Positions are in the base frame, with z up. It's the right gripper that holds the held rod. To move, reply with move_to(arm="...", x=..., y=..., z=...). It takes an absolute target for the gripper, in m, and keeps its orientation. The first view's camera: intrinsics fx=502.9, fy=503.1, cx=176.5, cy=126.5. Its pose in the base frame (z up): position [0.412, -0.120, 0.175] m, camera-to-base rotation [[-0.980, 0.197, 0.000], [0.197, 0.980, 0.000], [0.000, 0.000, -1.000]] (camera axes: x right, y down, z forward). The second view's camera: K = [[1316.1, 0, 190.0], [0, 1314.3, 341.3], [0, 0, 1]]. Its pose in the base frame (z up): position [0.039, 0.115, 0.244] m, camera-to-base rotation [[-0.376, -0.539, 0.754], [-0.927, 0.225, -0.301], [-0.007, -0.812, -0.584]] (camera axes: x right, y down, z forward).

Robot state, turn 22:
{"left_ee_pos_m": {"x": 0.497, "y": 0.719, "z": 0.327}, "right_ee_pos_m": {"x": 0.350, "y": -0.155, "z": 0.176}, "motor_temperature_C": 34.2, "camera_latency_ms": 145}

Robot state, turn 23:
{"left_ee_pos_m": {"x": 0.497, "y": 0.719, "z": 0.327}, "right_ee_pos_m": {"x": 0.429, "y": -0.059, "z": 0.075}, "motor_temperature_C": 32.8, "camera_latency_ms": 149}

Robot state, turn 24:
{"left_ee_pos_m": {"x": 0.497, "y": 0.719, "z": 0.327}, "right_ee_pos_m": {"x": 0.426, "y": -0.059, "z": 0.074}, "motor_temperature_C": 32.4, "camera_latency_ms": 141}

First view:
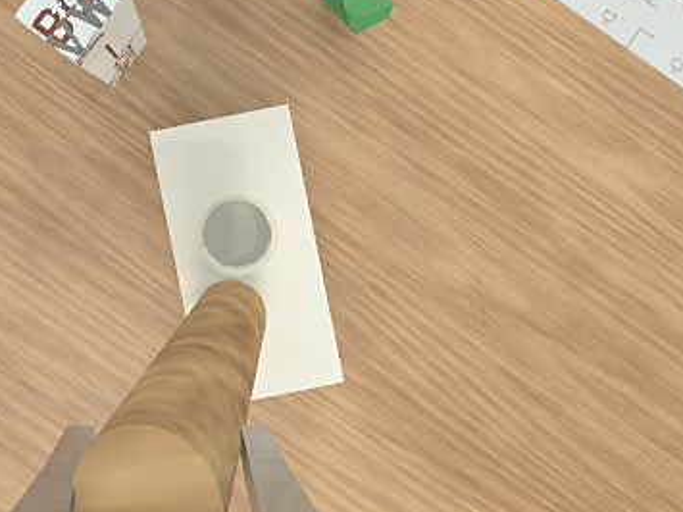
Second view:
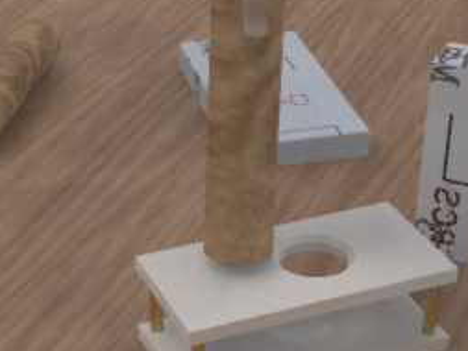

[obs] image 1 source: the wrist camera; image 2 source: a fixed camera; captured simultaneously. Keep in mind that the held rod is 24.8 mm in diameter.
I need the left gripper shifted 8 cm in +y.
move_to(arm="left", x=0.497, y=0.799, z=0.327)
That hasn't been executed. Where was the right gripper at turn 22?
{"x": 0.350, "y": -0.155, "z": 0.176}
